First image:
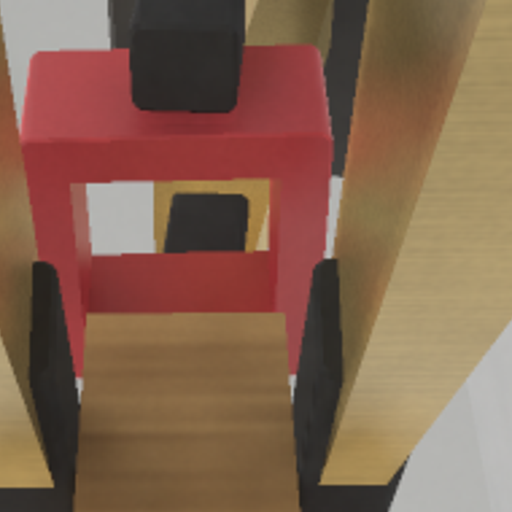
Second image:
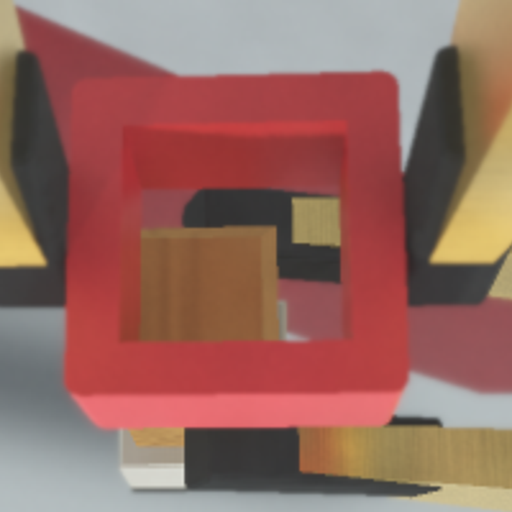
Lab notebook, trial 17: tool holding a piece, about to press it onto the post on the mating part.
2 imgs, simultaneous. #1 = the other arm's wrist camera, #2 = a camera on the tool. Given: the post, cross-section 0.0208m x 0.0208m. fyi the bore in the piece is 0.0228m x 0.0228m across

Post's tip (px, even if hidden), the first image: (185, 373)
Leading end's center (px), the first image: (177, 267)
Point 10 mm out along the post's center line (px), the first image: (185, 314)
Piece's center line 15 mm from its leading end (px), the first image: (177, 192)
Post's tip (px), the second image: (193, 303)
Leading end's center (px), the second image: (240, 282)
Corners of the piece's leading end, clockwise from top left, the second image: (97, 147), (383, 141), (393, 426), (91, 429)
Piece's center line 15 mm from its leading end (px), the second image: (235, 240)
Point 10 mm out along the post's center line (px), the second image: (190, 279)
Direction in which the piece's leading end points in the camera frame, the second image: [0.06, 0.23, 0.97]
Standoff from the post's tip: 11 mm
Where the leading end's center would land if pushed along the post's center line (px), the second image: (240, 309)
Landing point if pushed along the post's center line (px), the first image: (177, 334)

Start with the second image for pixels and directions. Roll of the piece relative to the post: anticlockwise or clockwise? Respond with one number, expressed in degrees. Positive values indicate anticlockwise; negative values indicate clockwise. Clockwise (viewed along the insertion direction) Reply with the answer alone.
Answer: -1

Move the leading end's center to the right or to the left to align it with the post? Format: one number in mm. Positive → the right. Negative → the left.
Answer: -6

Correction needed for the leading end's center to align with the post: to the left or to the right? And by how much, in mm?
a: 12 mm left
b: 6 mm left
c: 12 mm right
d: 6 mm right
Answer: b

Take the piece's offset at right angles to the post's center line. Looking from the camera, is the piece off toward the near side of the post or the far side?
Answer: Near side

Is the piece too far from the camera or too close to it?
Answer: Too close to the camera, by 1 mm.

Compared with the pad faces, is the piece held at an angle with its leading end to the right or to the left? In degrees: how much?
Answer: Right, 2°

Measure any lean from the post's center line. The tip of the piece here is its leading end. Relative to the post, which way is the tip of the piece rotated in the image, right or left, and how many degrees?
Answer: Right, 2 degrees

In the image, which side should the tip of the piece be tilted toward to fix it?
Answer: Left

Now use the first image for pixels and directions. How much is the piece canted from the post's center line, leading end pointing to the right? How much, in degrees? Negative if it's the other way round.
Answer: 0

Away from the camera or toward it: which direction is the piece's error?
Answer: Toward the camera.

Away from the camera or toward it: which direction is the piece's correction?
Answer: Away from the camera.
